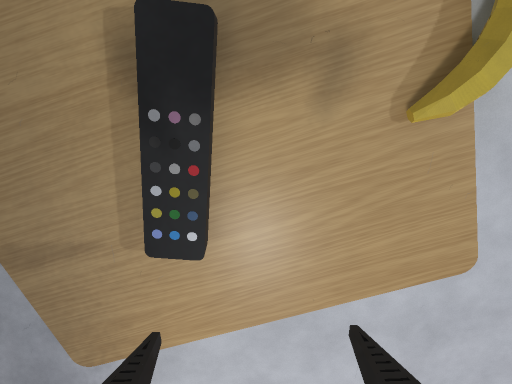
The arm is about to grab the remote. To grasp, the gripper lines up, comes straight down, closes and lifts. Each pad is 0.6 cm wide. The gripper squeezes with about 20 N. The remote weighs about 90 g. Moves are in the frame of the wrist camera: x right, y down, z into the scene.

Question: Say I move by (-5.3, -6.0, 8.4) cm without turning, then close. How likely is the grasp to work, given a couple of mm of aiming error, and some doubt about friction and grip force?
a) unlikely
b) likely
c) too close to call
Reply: b

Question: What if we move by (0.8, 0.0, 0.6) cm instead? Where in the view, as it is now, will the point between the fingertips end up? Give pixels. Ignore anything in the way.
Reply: (273, 326)

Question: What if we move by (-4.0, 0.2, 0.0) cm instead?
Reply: (157, 338)
